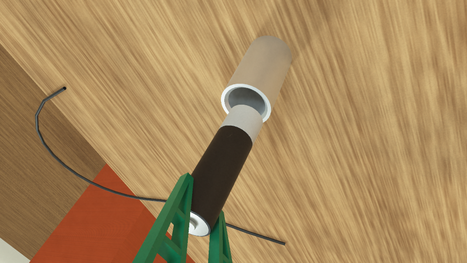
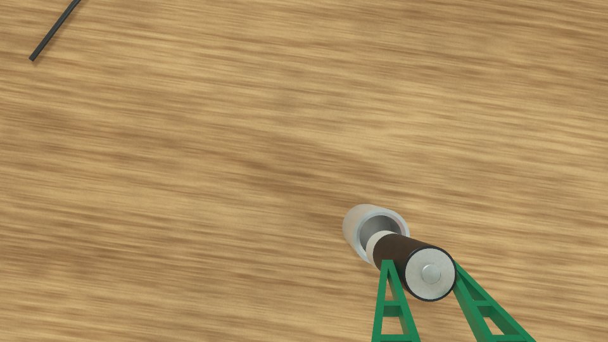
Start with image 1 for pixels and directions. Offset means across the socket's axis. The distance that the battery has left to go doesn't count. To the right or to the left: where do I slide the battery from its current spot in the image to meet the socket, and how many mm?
To the left, 3.3 mm
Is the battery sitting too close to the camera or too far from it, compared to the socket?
Too close
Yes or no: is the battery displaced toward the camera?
Yes
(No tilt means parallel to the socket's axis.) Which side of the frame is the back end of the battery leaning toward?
Left
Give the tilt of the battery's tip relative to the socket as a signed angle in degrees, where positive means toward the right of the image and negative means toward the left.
+2.4°
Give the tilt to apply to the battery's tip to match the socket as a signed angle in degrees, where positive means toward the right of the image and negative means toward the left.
-2.4°
